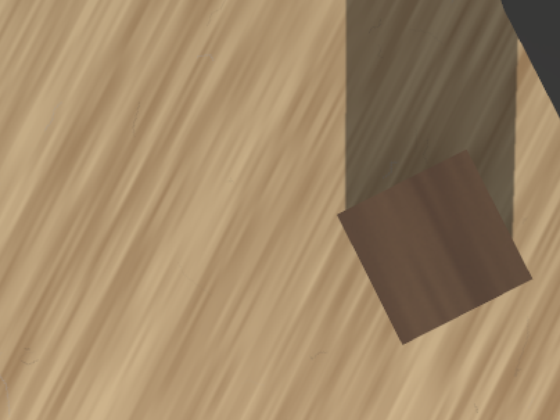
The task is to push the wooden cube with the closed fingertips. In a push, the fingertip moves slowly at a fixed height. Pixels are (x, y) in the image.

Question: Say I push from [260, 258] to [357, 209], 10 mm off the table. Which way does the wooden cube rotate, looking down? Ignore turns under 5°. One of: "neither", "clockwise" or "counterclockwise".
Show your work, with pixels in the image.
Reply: In the image, it goes mostly right.
The center of mass is at [431, 246].
The push's line passes above the center of mass.
Pushing right, above the center of mass, turns it clockwise.
Answer: clockwise
